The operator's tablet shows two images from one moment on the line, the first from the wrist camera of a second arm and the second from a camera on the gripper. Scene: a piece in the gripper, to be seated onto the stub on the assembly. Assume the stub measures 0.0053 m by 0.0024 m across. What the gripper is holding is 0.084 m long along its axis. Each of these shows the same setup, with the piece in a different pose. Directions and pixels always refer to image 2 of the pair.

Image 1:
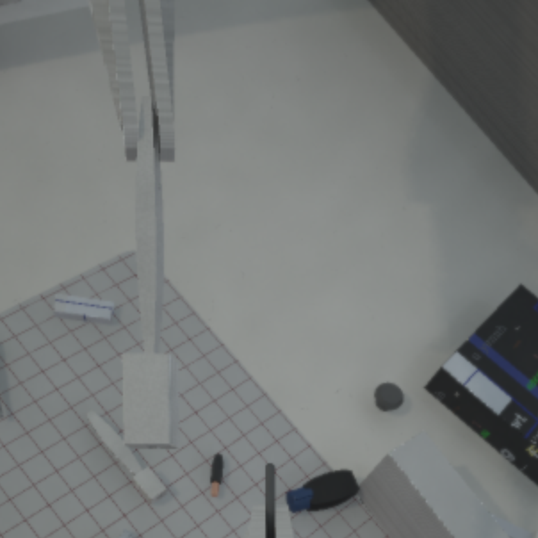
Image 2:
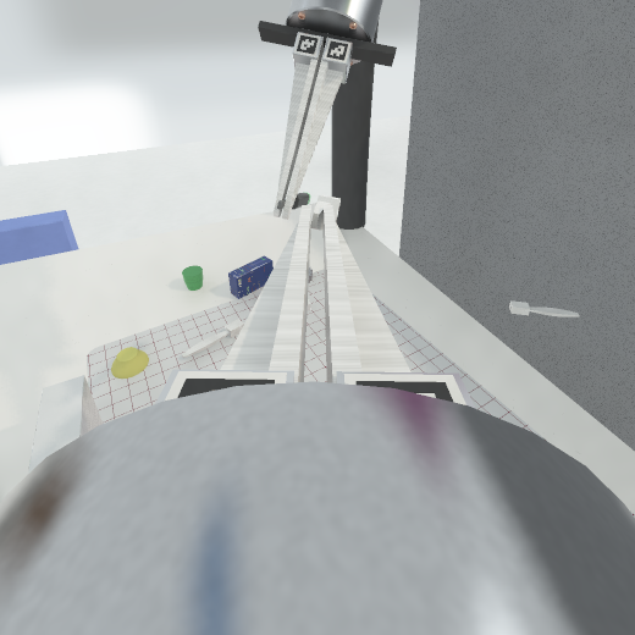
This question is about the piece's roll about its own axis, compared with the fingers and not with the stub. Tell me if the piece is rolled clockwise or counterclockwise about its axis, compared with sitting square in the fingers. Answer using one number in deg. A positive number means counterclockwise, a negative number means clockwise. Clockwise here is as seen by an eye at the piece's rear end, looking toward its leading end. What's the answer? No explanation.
-11

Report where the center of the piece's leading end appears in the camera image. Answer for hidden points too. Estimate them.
[328, 208]

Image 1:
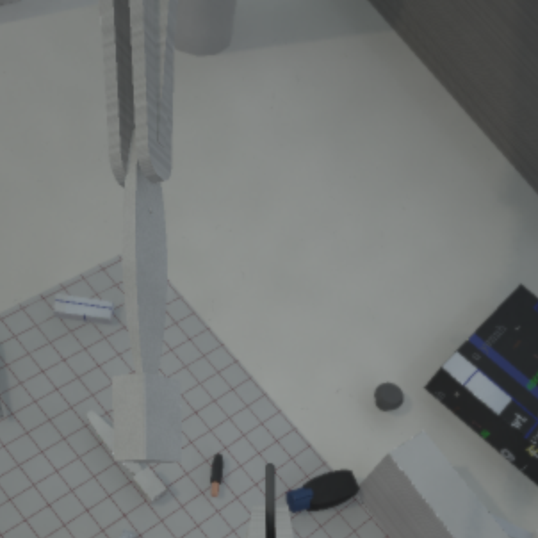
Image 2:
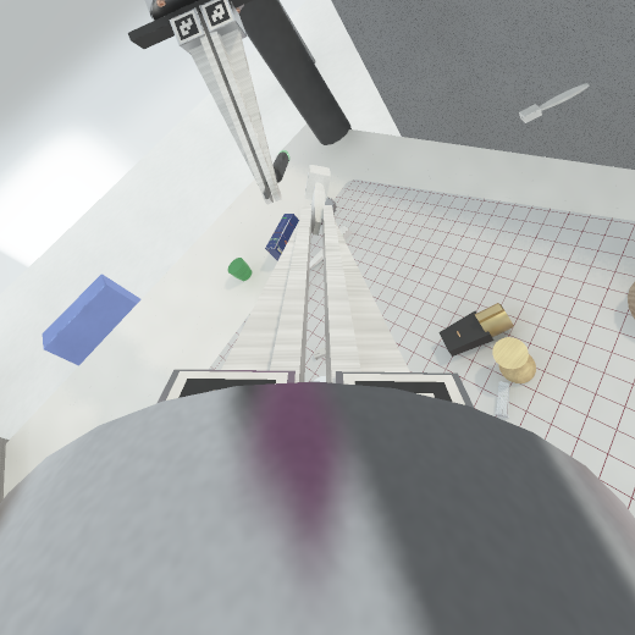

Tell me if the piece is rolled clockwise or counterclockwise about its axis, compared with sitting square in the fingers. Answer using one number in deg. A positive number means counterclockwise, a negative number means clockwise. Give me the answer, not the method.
-10

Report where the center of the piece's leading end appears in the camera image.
[317, 178]

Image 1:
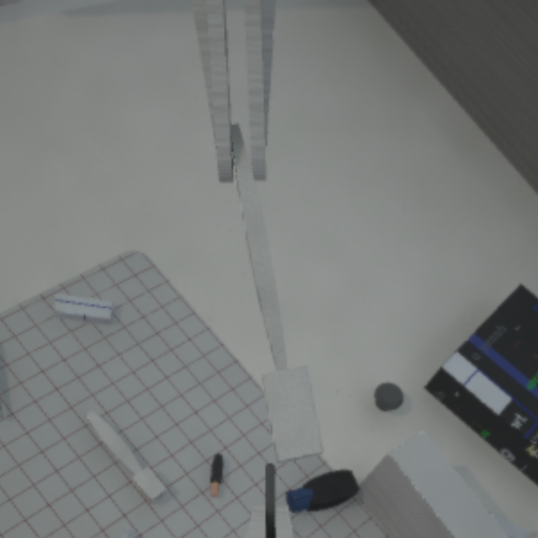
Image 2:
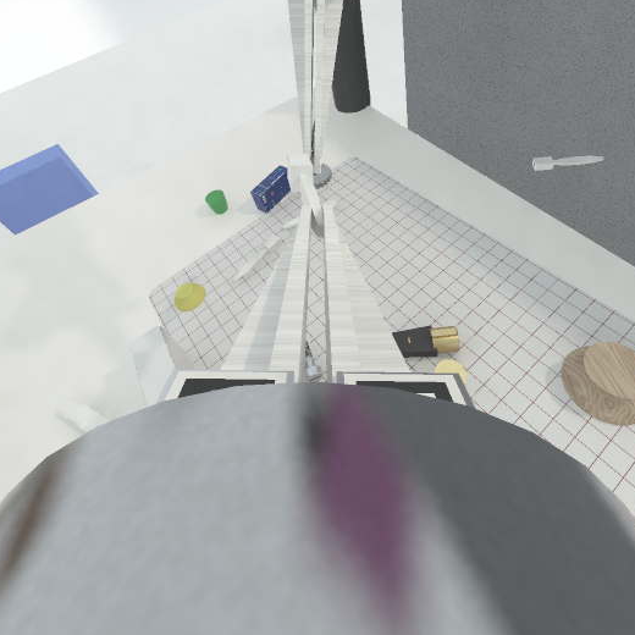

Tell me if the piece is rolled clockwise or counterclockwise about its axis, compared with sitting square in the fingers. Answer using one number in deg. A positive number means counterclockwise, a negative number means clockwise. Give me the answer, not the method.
0

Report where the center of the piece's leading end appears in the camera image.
[297, 166]
